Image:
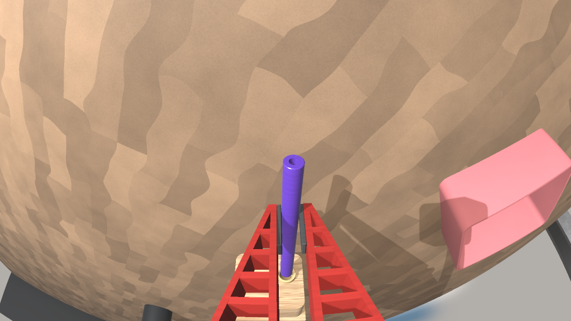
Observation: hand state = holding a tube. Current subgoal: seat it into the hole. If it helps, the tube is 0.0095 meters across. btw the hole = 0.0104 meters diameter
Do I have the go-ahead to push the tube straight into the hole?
Yes. It's lined up and straight, so push it straight in.
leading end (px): (286, 271)
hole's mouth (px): (286, 273)
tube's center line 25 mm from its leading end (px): (287, 258)
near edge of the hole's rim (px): (285, 279)
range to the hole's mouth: 20.9 cm
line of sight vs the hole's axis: 23°
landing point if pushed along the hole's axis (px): (286, 272)
